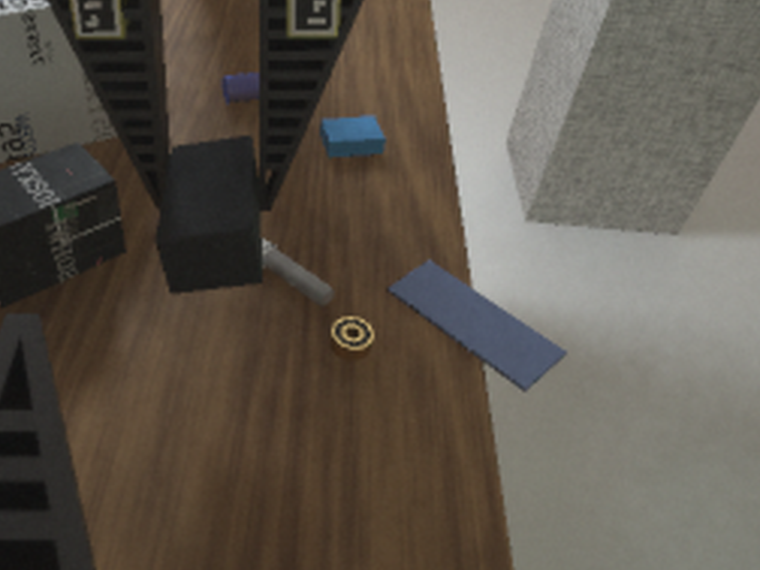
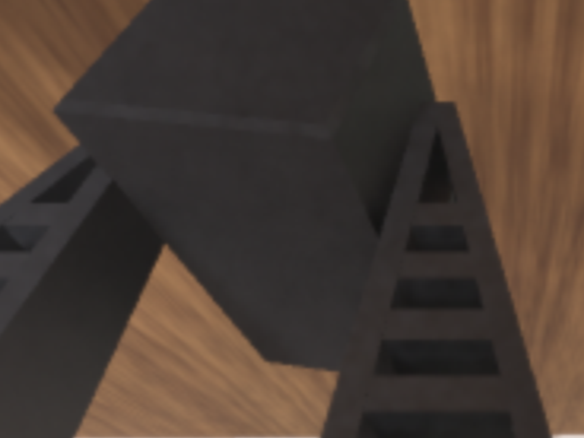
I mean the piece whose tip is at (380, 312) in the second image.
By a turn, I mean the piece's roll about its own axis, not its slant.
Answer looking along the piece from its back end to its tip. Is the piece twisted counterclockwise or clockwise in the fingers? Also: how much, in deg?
Clockwise, 8 degrees
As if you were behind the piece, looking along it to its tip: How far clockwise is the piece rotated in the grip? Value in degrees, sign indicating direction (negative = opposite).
8
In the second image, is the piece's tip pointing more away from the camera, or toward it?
Away
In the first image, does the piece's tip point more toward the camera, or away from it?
Toward
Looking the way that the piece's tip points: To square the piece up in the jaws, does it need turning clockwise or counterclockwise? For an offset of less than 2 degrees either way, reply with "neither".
Counterclockwise
